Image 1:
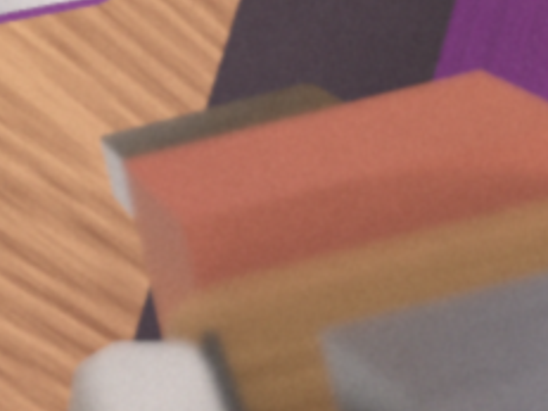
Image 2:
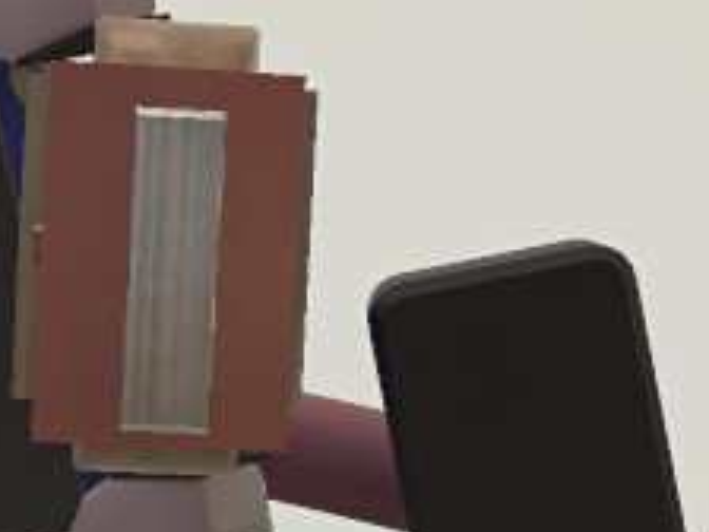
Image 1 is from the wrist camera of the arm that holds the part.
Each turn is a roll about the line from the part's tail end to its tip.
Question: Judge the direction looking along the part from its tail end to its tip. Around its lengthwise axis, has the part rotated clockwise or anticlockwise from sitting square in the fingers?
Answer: Anticlockwise
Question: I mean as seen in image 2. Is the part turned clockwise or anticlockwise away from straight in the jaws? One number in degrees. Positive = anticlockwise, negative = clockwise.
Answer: -16
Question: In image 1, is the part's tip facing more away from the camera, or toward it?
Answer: Away
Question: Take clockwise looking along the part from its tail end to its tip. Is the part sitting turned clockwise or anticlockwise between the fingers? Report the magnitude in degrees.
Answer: Anticlockwise, 16°
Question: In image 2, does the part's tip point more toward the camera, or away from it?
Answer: Toward
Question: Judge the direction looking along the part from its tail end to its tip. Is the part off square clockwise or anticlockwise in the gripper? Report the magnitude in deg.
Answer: Anticlockwise, 16°
